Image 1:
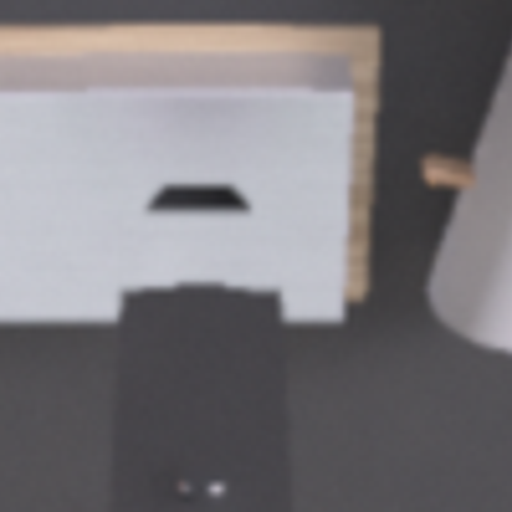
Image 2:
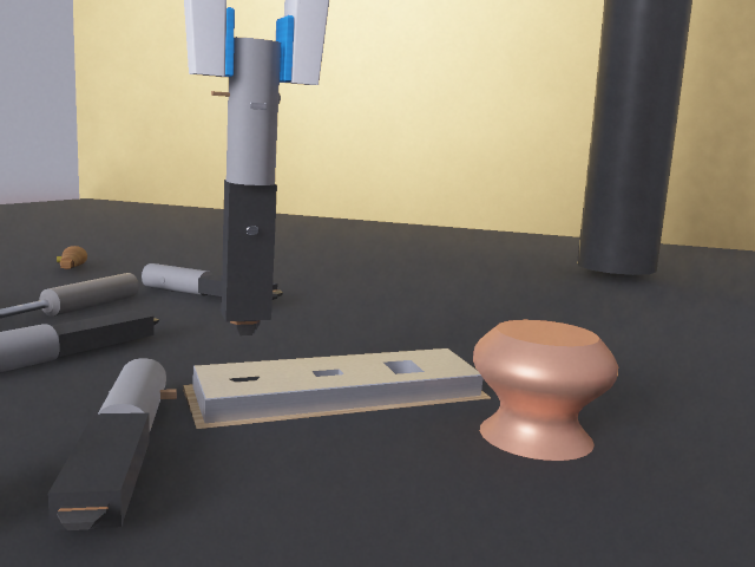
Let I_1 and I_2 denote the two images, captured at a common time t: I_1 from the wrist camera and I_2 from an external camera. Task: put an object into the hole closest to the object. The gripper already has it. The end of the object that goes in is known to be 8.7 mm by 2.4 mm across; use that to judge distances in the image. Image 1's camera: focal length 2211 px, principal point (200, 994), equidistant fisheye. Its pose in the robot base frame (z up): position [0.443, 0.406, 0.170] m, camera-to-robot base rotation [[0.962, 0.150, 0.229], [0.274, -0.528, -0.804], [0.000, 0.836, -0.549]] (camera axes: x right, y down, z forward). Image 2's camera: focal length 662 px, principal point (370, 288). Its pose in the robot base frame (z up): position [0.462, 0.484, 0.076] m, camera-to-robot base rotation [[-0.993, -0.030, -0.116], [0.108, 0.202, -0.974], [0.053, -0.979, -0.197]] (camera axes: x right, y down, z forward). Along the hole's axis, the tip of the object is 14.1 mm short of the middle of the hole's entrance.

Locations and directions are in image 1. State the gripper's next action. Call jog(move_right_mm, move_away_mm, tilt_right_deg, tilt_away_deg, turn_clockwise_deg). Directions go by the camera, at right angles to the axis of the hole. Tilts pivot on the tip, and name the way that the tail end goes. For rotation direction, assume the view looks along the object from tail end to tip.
jog(-0.2, -0.2, 0, 0, 0)
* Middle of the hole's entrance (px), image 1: (198, 199)
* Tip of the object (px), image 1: (201, 288)
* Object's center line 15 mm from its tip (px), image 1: (201, 394)
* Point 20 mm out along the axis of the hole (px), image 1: (198, 326)
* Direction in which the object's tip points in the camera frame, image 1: [0.00, -0.79, 0.61]
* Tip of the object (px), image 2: (245, 334)
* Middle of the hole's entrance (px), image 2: (244, 379)
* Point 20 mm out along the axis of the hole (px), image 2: (247, 315)
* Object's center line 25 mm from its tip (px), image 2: (248, 251)
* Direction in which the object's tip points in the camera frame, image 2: [-0.08, 0.96, 0.26]
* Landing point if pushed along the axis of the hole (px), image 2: (244, 379)
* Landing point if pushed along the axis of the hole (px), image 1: (201, 200)
